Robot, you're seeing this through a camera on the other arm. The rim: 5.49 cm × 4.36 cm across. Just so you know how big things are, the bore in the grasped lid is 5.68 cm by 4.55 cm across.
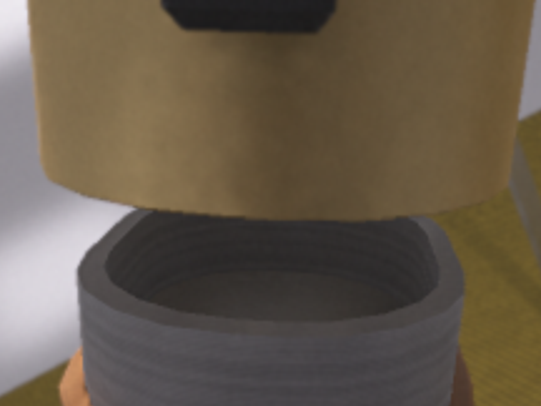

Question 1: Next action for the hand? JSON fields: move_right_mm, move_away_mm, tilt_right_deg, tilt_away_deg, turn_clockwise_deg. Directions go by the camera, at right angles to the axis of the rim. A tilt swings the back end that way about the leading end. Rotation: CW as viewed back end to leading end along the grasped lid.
{"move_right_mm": 0.0, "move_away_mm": 0.3, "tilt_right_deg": 0, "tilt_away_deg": 0, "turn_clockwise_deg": 0}
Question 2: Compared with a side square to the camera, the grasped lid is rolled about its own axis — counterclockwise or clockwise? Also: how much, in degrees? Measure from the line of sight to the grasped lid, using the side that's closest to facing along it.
Clockwise, 4 degrees
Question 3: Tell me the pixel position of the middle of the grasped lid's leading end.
[281, 150]
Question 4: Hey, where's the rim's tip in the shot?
[277, 241]
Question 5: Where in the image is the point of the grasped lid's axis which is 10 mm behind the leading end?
[283, 62]
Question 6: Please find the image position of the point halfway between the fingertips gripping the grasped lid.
[285, 23]
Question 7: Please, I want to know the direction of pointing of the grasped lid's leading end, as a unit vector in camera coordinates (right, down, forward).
[-0.03, 0.93, 0.35]
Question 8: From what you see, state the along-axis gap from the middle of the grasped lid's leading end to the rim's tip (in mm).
11.5 mm
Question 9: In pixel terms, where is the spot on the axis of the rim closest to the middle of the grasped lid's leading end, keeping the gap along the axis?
[280, 150]
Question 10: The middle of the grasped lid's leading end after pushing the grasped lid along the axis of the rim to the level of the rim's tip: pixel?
[278, 242]
